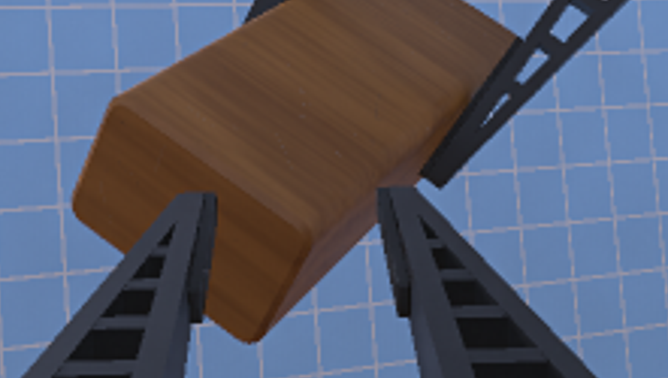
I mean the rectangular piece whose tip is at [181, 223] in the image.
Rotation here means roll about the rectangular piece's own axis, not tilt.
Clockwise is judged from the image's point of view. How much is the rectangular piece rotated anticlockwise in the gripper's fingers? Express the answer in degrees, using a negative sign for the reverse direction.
+3

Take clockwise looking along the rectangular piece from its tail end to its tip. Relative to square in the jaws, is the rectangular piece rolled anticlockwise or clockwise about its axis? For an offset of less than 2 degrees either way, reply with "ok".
Clockwise

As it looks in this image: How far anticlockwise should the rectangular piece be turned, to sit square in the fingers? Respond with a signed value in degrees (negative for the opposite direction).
-3

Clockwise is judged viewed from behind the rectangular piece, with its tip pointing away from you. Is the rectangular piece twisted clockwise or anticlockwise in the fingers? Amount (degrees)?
Clockwise, 3 degrees

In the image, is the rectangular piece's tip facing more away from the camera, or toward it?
Toward
